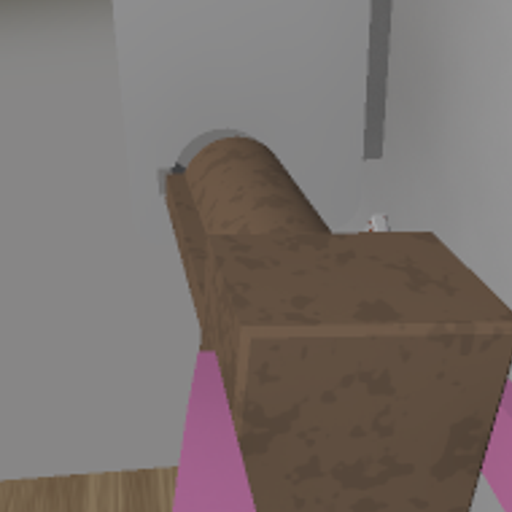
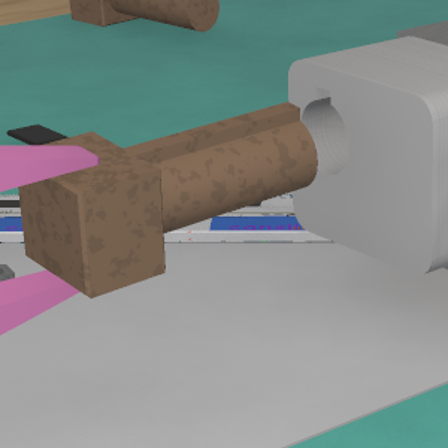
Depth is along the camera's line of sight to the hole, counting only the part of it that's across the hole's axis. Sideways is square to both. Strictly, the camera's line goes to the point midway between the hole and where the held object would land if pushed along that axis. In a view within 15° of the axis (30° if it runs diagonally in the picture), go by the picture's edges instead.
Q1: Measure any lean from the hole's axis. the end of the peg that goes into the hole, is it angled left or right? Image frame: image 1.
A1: left

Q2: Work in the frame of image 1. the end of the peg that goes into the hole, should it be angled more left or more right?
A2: right

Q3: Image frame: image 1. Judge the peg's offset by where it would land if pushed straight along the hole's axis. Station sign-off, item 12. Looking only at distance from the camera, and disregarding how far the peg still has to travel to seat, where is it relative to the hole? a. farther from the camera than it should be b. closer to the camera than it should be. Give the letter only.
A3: b

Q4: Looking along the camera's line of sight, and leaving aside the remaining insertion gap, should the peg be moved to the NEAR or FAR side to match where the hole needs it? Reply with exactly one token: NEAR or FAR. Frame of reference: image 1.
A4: FAR

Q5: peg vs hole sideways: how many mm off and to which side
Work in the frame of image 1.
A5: 1.5 mm, right

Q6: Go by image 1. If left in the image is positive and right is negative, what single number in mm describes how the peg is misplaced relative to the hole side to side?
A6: -1.5 mm

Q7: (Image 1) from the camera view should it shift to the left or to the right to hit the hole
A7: to the left

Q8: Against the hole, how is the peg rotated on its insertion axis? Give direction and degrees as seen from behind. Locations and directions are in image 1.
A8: Clockwise 6.0°
